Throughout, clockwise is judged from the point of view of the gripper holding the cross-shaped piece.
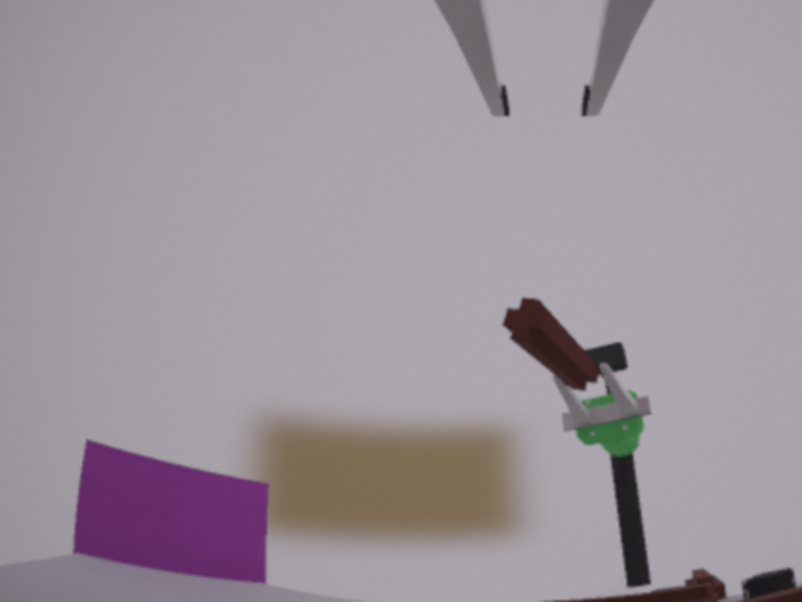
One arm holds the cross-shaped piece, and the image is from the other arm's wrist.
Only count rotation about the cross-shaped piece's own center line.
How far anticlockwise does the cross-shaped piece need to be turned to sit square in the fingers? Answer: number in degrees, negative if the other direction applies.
-23
